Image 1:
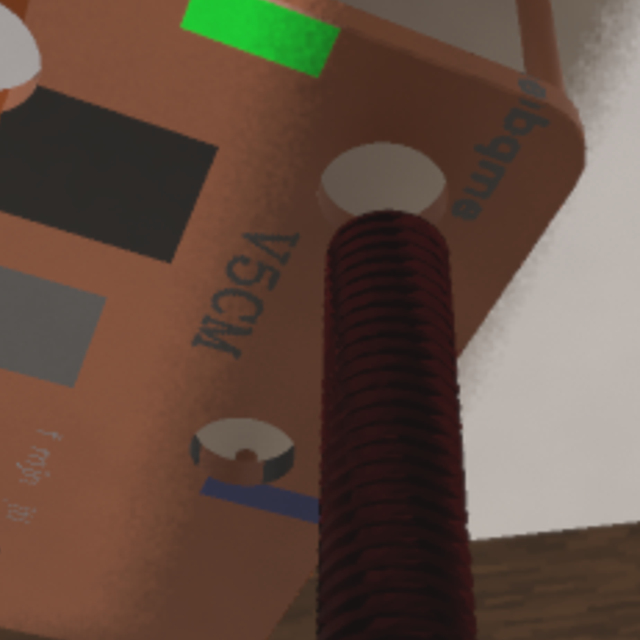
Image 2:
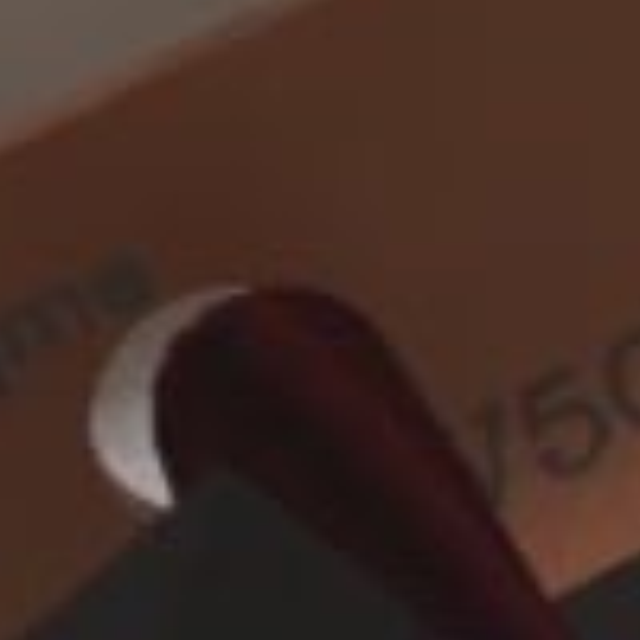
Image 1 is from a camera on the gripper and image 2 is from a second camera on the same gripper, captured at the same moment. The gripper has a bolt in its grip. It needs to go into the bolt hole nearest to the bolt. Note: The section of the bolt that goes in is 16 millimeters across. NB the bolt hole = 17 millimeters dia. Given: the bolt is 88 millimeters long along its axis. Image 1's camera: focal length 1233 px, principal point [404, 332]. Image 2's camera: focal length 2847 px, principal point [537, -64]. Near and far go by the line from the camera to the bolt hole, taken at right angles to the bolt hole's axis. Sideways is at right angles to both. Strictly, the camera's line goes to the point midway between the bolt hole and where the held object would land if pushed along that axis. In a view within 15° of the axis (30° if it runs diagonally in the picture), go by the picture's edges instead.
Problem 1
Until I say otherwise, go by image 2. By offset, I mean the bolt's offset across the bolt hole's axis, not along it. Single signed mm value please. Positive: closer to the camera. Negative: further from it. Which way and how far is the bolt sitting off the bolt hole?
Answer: 2.0
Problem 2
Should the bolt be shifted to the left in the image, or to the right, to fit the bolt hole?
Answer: It should be shifted to the left.
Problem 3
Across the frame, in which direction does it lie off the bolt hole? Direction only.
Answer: right
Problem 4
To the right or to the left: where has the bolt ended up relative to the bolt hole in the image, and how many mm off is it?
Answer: To the right, 3.1 mm
